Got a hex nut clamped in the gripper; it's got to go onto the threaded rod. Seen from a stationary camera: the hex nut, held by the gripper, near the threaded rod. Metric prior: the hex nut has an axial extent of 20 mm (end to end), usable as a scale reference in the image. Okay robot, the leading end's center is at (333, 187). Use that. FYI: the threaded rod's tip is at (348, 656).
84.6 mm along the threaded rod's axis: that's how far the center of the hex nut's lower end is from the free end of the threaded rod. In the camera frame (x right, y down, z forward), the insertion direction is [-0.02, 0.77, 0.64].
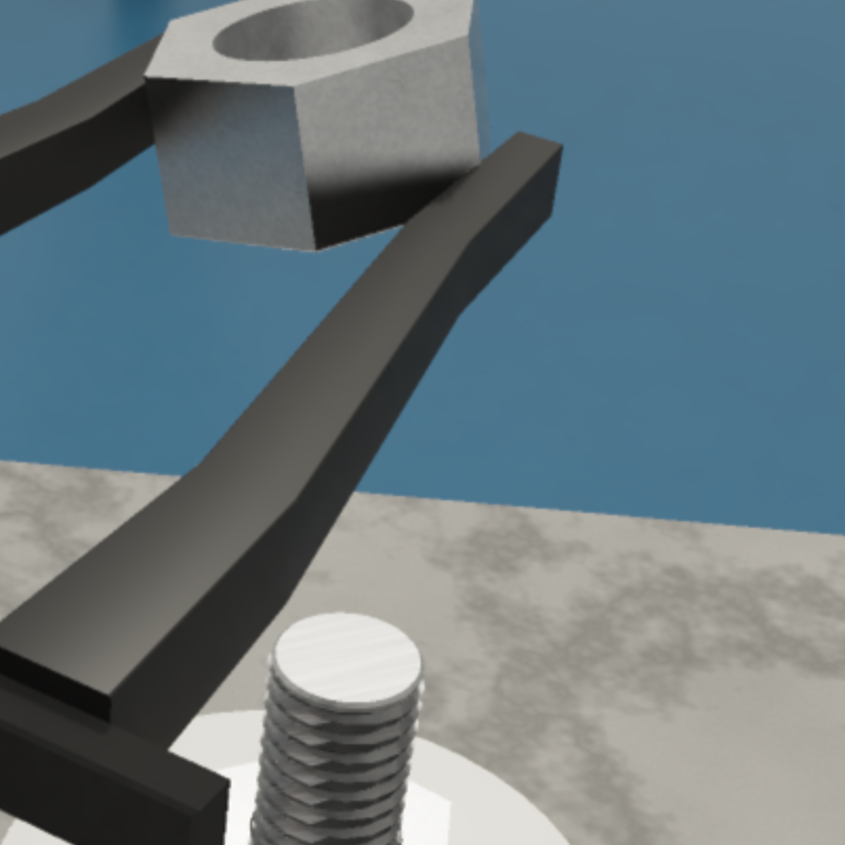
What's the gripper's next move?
Swing the hex nut's tail end 13 deg to the right and 7 deg nearer to the camera, pivoting on its leading end. Move the hex nut 9.4 mm to the right and 13.9 mm further from the camera. Then guide it straight on.
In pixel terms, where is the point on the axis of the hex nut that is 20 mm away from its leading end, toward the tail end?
(312, 30)
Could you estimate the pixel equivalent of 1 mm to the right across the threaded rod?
6.7
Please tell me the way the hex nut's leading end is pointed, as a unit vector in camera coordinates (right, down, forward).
[0.19, 0.85, 0.50]
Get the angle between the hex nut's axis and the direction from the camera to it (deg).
71 deg
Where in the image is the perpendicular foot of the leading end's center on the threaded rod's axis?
(412, 143)
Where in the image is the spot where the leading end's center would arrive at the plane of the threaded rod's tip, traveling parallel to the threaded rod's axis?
(278, 707)
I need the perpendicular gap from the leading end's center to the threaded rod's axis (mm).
16.7 mm
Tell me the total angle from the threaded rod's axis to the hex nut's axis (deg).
15 deg
